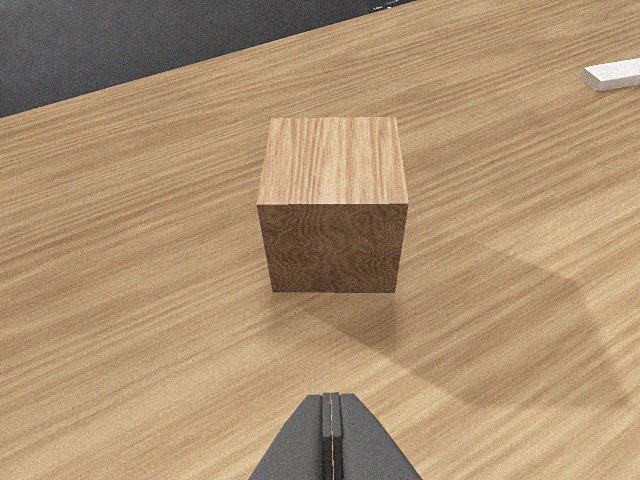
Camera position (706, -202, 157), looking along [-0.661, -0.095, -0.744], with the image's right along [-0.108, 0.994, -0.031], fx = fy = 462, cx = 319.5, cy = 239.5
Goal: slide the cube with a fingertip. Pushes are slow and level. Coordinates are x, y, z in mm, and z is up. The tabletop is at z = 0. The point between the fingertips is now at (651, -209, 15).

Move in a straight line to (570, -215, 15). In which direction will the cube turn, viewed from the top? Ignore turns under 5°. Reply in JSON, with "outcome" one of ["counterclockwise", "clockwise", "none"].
{"outcome": "none"}

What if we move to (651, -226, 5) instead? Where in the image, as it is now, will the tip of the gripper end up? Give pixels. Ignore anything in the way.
(279, 421)
